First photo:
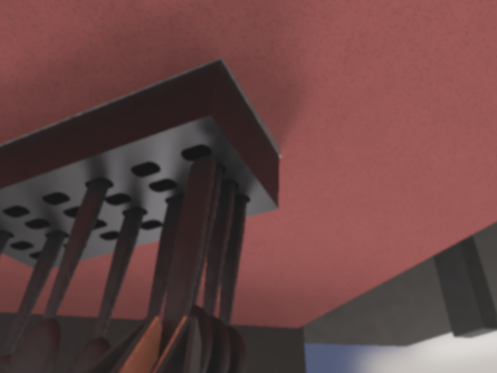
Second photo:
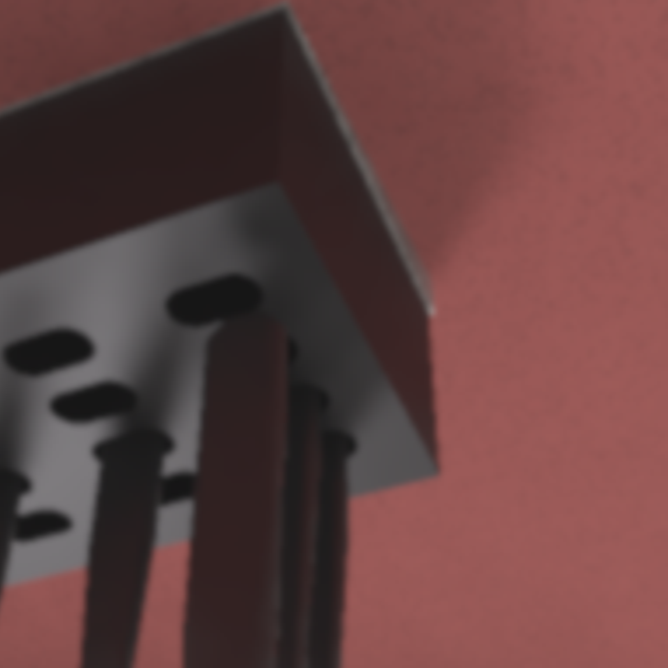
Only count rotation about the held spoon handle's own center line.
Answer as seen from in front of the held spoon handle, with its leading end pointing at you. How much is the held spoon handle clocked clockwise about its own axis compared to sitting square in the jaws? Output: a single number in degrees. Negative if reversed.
+16
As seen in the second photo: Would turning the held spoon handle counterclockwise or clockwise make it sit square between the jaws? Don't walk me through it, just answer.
clockwise
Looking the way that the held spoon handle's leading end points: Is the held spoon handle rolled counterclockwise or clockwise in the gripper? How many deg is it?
counterclockwise, 16 degrees
